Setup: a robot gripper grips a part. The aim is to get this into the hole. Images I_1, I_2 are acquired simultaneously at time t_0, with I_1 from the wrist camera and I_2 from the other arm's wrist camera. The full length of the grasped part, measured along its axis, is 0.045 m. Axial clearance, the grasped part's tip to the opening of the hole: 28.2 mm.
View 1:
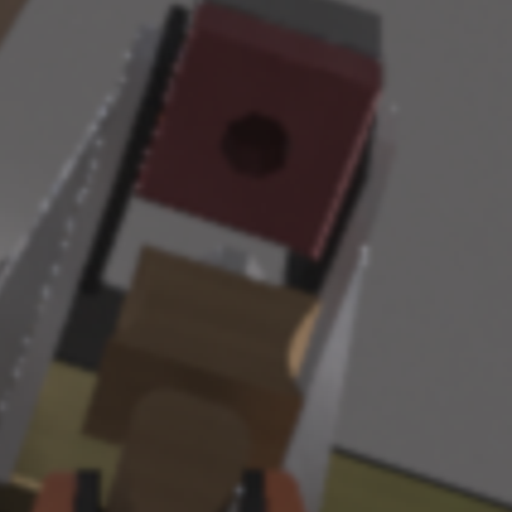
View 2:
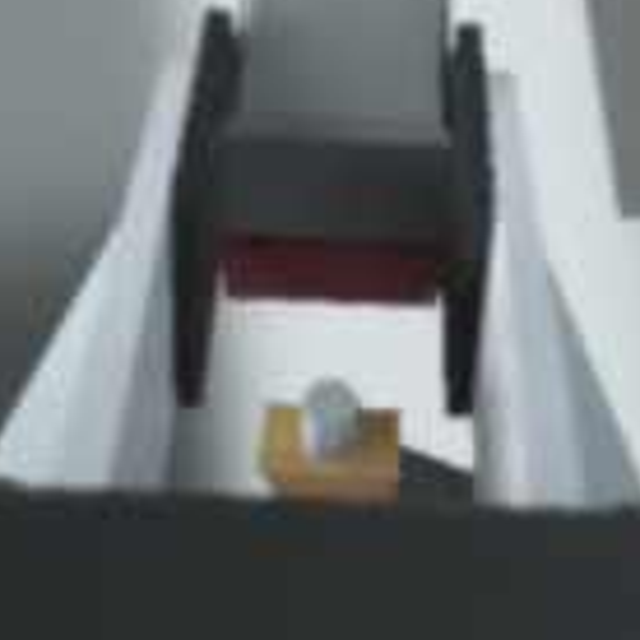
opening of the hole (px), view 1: [256, 145]
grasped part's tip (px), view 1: [227, 278]
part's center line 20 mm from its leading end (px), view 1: [199, 386]
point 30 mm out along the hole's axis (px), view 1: [237, 279]
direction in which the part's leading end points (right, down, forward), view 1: [0.13, -0.36, 0.92]
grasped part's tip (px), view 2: [329, 401]
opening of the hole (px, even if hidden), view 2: [333, 224]
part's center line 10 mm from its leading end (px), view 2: [330, 451]
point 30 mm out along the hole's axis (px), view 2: [323, 401]
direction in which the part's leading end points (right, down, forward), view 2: [0.02, -0.76, -0.64]
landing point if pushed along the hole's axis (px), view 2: [339, 233]
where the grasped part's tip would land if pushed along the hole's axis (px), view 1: [246, 152]

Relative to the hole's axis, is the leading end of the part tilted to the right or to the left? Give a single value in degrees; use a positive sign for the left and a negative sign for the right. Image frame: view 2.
+3

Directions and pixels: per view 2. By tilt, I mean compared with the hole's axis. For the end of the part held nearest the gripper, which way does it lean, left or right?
right

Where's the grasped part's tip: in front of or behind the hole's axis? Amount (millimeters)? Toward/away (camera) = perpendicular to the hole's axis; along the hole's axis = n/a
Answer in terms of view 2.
in front, 1 mm

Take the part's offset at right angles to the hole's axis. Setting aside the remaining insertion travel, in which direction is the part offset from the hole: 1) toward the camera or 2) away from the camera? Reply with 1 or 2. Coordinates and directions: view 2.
1

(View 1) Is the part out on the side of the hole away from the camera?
Yes

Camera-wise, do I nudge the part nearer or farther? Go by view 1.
nearer
